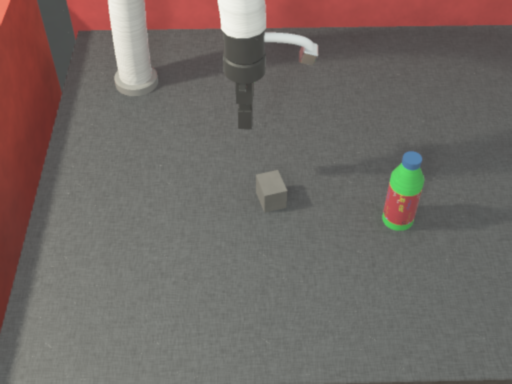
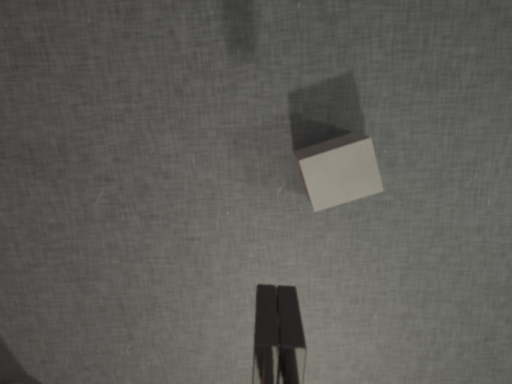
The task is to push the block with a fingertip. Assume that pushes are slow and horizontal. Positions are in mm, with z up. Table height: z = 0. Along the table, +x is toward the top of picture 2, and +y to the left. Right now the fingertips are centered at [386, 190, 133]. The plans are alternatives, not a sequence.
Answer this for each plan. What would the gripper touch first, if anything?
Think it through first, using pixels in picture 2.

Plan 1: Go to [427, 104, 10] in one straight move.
Path of the gripper's tip: [275, 305] to [374, 174]
Height above the table: 133 mm to 10 mm
After 112 mm, a finger hits the block at [355, 183].
Answer: The block

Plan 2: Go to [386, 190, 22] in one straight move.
Path of the gripper's tip: [275, 305] to [270, 223]
Height above the table: 133 mm to 22 mm
Nothing is in the way.
Answer: Nothing

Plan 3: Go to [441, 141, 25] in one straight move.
Path of the gripper's tip: [275, 305] to [334, 159]
Height above the table: 133 mm to 25 mm
After 107 mm, a finger hits the block at [327, 192].
Answer: The block

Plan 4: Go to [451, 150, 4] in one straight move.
Path of the gripper's tip: [275, 305] to [319, 143]
Height above the table: 133 mm to 4 mm
After 103 mm, a finger hits the block at [309, 163].
Answer: The block
